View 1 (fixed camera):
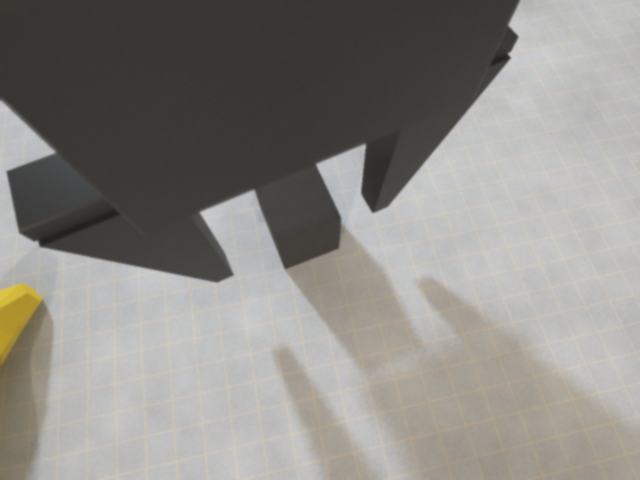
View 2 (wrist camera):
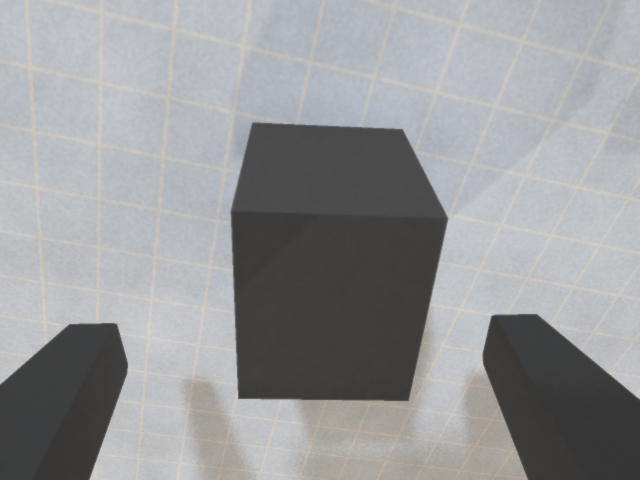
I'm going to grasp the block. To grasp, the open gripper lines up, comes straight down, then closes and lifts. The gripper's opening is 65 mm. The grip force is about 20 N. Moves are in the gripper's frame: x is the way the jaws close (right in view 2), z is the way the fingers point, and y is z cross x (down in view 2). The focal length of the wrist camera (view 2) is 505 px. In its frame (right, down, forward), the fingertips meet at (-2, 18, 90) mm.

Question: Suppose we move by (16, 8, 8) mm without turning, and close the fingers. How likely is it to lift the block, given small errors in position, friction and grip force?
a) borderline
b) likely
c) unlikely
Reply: c
